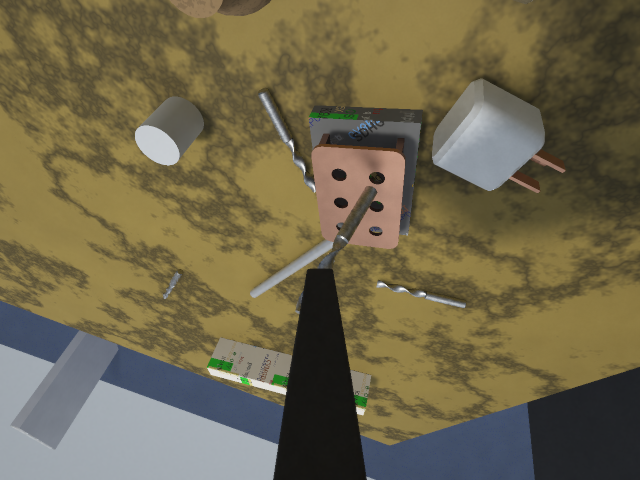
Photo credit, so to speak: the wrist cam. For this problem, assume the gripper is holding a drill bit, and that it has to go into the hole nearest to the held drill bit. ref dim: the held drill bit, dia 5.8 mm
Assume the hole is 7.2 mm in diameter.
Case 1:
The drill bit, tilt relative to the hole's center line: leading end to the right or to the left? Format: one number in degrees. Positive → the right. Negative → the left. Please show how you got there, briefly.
Leading end at (371, 189)
50 mm back along its center line: (314, 285)
If it were straight, that would be at (349, 282)
The difference has a component of 34.5 px to the left
At about 2.7 px/mm, that's 34.5 / 2.7 = 12.8 mm
Its tail end leans asin(12.8 / 50) = 15° that way, so its leading end points to the right
=> +15
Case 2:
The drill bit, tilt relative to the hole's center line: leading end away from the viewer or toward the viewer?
Toward
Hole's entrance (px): (376, 178)
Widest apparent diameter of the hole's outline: 16 px
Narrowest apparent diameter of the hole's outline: 12 px
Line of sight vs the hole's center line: 40°
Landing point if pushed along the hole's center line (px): (374, 177)
